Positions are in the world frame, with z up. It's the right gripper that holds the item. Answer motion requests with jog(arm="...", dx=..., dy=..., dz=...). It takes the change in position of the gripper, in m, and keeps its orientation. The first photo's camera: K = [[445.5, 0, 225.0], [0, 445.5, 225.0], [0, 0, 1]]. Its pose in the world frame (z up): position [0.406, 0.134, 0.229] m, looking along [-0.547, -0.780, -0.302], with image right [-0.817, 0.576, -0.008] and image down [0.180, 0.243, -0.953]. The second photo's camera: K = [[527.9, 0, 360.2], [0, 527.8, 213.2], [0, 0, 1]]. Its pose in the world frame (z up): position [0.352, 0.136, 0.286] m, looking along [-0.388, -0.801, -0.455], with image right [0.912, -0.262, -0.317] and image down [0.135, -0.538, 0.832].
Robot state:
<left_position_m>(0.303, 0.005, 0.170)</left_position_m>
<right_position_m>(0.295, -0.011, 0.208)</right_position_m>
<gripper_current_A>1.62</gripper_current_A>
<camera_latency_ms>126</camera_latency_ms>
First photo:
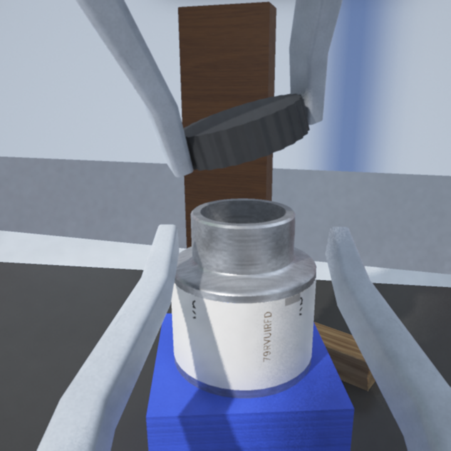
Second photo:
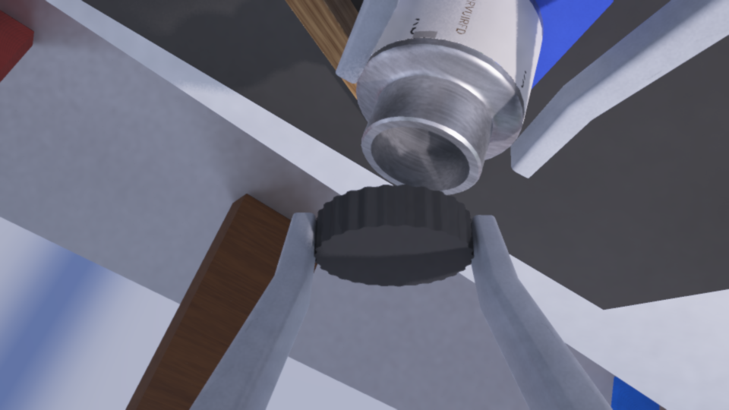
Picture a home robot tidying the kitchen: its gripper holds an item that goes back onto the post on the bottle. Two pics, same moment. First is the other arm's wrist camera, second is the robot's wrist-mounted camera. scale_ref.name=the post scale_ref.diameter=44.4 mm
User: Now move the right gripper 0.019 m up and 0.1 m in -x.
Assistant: jog(arm="right", dx=-0.100, dy=0.000, dz=0.019)
